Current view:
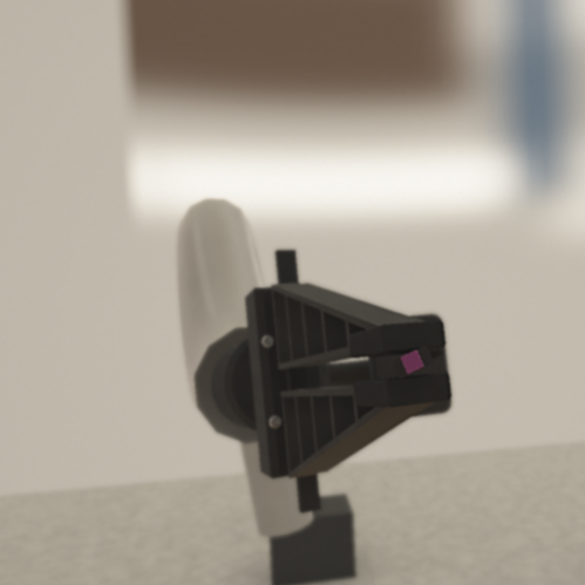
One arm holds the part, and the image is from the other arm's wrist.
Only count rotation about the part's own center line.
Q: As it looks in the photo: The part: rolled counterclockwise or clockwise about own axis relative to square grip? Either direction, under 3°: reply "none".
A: Counterclockwise
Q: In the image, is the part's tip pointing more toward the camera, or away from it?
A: Toward
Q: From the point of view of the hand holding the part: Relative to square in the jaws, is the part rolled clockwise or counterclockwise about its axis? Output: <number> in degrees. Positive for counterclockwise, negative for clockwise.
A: -18
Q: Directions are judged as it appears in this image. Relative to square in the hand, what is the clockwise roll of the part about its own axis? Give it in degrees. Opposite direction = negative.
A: -18
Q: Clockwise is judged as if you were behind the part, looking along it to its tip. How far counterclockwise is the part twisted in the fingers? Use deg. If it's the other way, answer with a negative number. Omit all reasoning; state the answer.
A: -18
